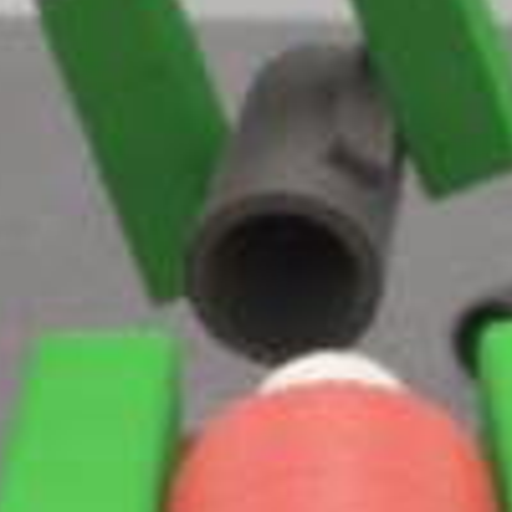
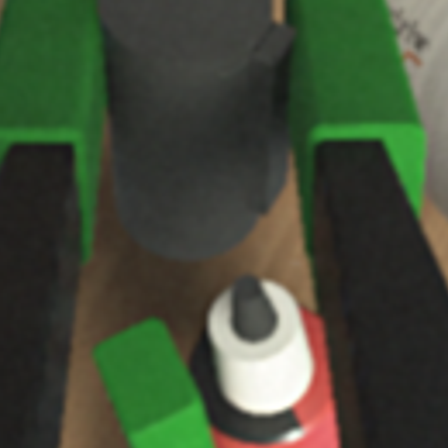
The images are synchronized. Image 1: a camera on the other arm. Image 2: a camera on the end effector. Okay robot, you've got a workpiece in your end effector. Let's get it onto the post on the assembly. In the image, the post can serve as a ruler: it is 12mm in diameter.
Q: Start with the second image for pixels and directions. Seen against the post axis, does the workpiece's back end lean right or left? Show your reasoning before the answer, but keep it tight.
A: Leading end at (189,196)
30 mm back along its center line: (186,11)
If it were straight, that would be at (143,13)
The difference has a component of 42.4 px right
At about 10.94 px/mm, that's 42.4 / 10.94 = 3.9 mm
Its back end leans asin(3.9 / 30) = 7° that way, so its leading end points left
Final answer: right

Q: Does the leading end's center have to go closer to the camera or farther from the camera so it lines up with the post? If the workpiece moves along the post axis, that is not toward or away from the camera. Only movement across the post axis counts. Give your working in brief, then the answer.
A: The second image: leading end at (189,196), post at (247,287)
The first image: leading end at (282,283), post at (330,373)
Let g be the gap along the axis, d the offset away from the second image's camera, and s the offset to the right in the second image
s ≈ -3.9 mm
In the second image it looks 10.5 mm out along the axis: 0.51 g + 0.86 d + 0.02 s = 10.5
In the first image it looks 7.3 mm out along the axis: 0.45 g - 0.87 d + 0.21 s = 7.3
Solving: g = 19.5 mm, d = 0.7 mm
Final answer: closer
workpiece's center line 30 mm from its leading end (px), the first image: (324,132)
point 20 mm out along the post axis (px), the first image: (327,259)
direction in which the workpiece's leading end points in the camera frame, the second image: [0.00, 0.70, 0.71]
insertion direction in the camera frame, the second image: [0.13, 0.69, 0.71]
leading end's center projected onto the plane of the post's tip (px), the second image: (213,289)
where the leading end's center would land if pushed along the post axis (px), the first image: (279,397)

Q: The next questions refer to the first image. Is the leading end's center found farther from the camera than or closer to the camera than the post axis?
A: farther

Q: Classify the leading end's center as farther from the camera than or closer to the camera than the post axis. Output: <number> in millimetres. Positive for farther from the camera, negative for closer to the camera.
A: +1.9
